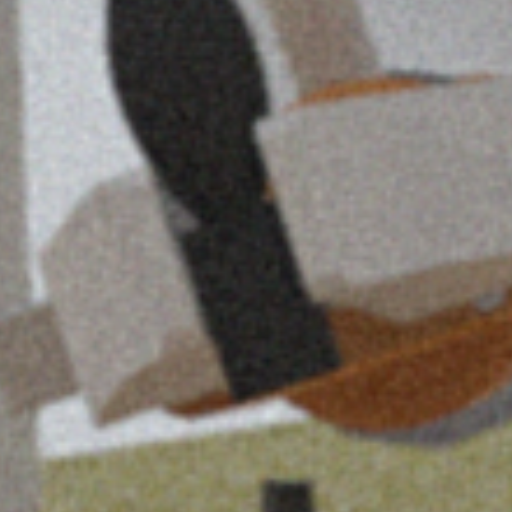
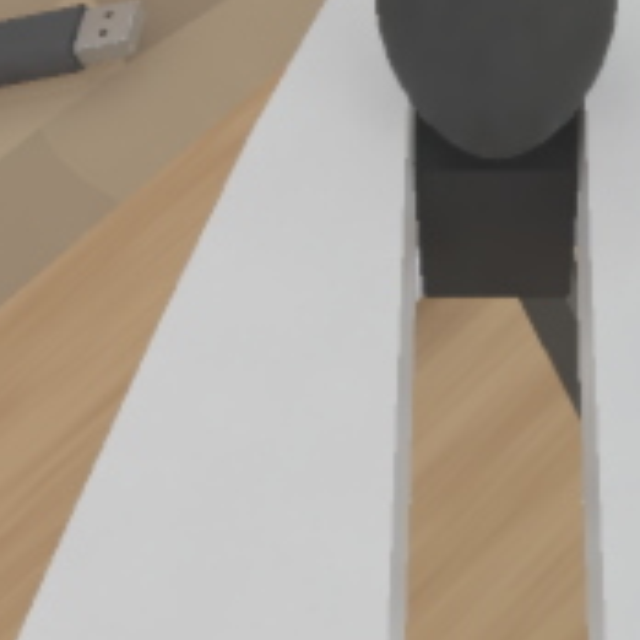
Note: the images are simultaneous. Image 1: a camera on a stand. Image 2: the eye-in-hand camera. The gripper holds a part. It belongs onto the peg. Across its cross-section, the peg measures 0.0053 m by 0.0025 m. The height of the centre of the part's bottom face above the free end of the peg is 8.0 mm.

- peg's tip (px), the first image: (287, 482)
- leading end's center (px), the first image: (289, 387)
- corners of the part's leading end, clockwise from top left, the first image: (232, 406), (337, 370), (346, 368), (244, 403)
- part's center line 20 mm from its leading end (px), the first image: (226, 194)
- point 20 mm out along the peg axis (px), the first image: (282, 280)
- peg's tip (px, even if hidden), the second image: (525, 234)
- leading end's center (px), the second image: (496, 249)
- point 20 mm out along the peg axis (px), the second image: (445, 69)
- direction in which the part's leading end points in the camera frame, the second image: [0.00, 0.63, 0.78]
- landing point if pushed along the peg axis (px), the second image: (528, 311)
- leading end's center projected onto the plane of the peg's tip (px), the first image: (291, 465)

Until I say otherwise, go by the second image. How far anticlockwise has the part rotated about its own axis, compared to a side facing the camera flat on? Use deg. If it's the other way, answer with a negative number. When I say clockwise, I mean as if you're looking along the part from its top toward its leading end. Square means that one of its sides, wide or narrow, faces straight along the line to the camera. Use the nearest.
0

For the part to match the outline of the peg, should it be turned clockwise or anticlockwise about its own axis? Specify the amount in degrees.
0 deg

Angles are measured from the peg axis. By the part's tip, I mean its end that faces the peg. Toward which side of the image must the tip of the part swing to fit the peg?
Right

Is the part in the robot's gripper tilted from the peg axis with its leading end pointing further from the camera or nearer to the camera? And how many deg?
16 deg further

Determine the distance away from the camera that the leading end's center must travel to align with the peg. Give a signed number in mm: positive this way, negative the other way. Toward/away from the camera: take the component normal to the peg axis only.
7.5

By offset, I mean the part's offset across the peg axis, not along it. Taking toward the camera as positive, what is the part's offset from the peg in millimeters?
7.5 mm

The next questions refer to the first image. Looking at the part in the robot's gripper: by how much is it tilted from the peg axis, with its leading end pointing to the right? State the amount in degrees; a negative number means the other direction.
17

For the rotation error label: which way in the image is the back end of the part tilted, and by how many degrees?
Left, 17°
